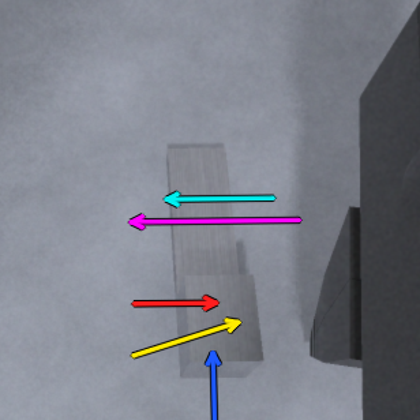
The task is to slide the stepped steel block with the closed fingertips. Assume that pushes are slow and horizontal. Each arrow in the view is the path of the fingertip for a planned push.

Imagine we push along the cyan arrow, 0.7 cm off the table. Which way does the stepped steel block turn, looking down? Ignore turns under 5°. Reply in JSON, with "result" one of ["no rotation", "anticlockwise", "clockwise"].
{"result": "anticlockwise"}
